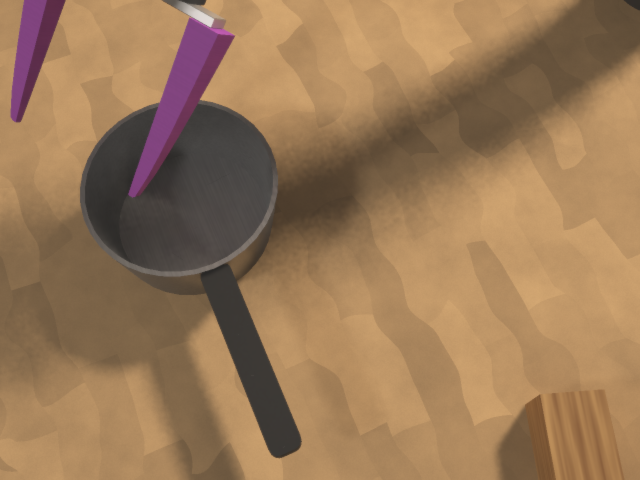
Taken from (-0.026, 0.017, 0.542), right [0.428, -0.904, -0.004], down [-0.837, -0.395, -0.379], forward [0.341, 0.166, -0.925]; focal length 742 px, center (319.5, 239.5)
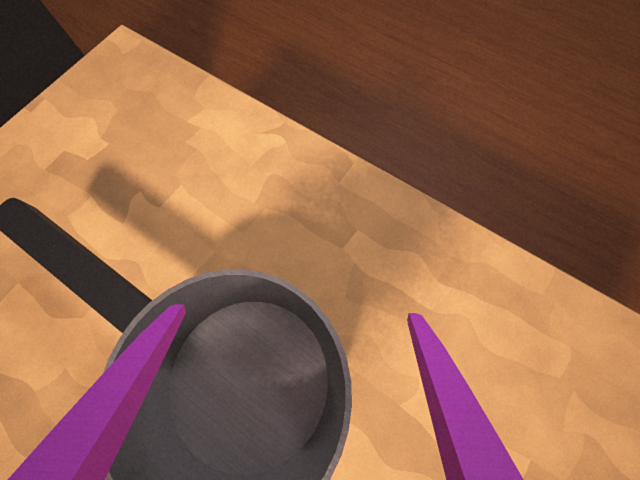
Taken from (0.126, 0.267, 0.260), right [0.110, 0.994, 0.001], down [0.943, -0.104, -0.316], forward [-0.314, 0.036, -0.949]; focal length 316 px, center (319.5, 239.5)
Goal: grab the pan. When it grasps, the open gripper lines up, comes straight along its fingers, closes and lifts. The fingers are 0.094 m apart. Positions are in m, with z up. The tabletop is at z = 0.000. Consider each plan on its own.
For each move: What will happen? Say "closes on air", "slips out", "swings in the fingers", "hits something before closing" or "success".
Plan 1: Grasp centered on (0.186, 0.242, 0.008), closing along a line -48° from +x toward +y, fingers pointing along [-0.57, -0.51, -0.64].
slips out
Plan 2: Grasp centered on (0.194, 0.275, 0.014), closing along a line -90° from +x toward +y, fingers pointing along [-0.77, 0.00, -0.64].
hits something before closing
